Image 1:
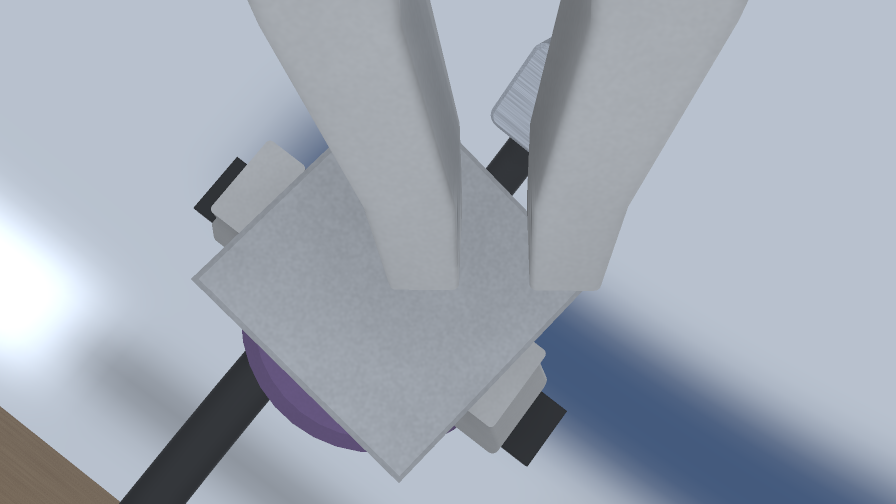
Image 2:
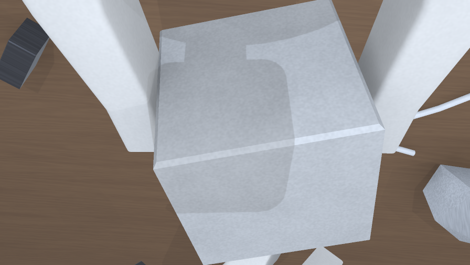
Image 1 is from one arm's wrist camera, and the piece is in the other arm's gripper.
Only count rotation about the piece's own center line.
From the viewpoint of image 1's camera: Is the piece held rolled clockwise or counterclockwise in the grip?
Clockwise

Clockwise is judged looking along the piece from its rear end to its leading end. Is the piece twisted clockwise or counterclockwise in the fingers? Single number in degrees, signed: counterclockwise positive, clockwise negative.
7
